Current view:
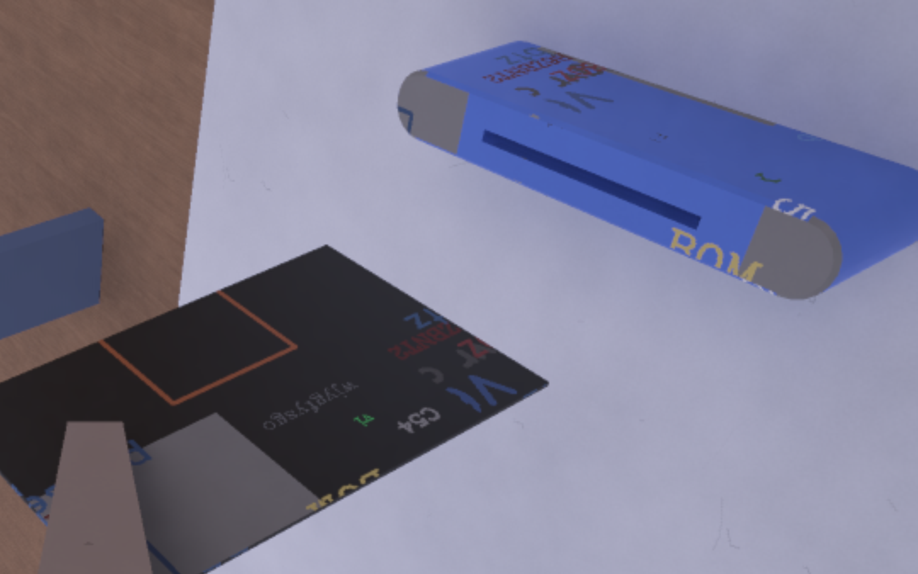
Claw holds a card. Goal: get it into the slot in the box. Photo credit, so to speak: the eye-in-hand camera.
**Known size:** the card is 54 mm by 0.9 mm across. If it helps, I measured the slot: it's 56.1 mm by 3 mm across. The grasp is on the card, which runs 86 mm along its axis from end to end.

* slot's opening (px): (582, 176)
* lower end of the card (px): (429, 308)
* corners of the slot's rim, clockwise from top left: (484, 129), (701, 216), (696, 230), (481, 141)
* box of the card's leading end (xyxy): [331, 246, 543, 381]
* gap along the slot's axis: 69.4 mm
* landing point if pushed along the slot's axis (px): (663, 207)
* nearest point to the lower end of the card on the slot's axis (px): (352, 266)
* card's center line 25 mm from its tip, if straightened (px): (327, 353)
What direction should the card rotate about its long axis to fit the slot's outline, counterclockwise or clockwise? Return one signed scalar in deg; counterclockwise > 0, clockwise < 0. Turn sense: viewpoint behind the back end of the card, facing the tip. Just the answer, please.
2
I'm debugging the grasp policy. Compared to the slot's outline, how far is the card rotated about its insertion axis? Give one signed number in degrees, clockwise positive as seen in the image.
2°
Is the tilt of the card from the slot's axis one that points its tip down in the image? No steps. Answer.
no
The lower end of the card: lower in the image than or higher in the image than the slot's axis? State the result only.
lower
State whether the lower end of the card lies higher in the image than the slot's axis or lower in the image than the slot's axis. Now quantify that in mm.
12.8 mm lower
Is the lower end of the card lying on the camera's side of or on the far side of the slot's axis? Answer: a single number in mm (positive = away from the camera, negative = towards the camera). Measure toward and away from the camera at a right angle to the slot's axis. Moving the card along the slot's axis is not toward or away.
-15.1
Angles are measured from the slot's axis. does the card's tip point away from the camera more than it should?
no
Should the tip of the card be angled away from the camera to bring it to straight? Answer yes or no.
yes
